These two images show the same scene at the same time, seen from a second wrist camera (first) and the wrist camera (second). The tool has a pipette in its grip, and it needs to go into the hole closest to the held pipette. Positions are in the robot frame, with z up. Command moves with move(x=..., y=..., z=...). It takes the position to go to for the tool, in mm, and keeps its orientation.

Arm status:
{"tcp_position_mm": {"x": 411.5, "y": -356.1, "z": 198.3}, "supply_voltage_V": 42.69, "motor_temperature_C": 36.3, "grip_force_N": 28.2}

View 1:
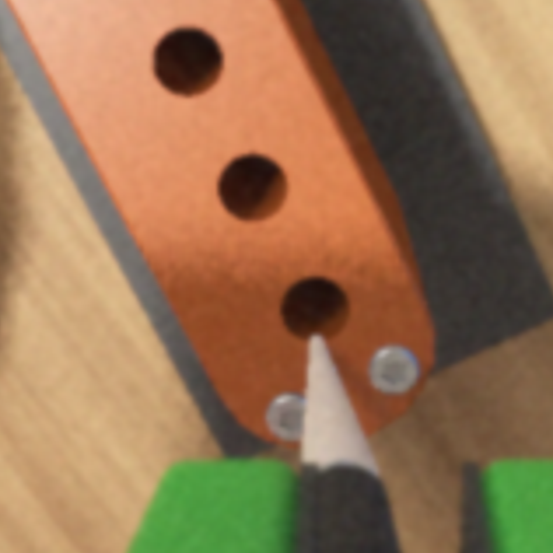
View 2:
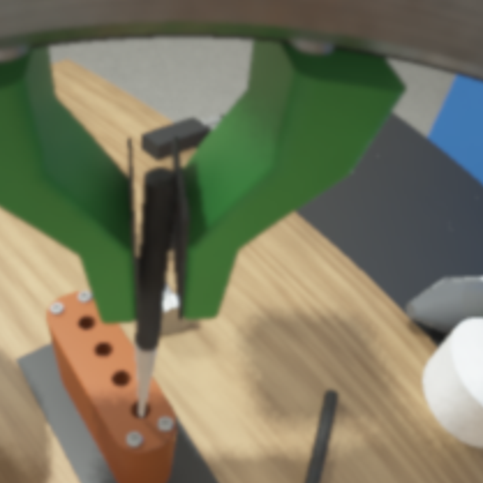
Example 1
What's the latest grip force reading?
28.2 N
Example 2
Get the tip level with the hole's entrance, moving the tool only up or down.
move(x=411.5, y=-356.1, z=196.8)
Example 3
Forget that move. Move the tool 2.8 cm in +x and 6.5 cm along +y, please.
move(x=439.5, y=-291.1, z=198.3)
